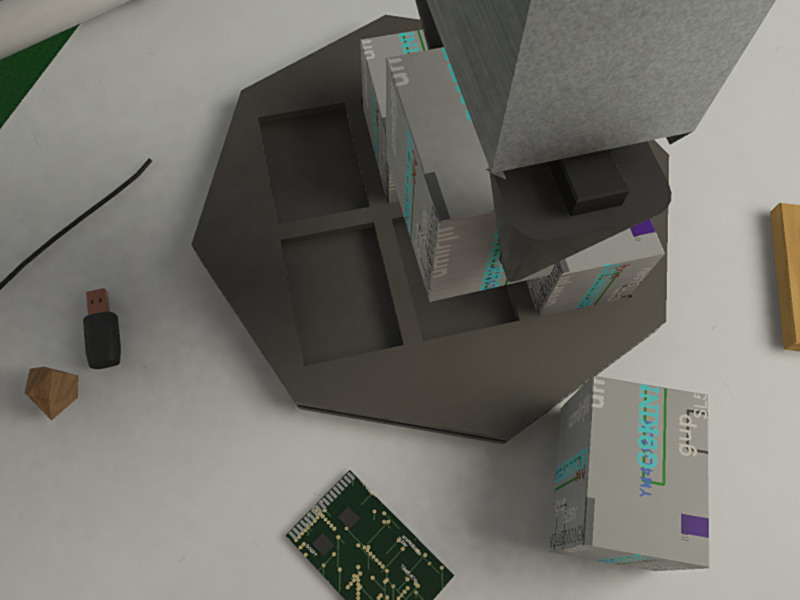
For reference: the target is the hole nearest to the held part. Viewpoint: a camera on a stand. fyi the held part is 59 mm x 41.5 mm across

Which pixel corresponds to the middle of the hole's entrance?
(453, 268)
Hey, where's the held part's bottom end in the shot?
(464, 214)
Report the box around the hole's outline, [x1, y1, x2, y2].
[391, 201, 520, 341]
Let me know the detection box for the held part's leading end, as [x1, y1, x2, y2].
[387, 138, 547, 301]
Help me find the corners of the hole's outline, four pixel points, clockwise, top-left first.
(391, 218), (482, 201), (520, 320), (422, 341)
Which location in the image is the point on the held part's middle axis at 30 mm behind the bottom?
(474, 162)
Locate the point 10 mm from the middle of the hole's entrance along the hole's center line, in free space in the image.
(456, 258)
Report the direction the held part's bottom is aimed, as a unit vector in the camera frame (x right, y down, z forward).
[-0.01, 0.42, 0.91]
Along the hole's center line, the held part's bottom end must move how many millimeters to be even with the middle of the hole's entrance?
67.0 mm
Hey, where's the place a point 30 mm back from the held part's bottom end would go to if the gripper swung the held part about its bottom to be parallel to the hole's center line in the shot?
(475, 165)
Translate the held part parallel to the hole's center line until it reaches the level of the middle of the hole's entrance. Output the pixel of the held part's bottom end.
(447, 291)
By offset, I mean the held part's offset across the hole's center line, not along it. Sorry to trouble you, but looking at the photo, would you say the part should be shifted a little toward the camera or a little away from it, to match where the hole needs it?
away
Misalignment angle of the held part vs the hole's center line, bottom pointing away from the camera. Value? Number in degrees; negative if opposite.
-2.2
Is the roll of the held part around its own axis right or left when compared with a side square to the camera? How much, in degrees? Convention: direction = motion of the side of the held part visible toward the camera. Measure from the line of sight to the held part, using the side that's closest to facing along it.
right, 25.5°
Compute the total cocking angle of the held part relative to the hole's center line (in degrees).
2.4°
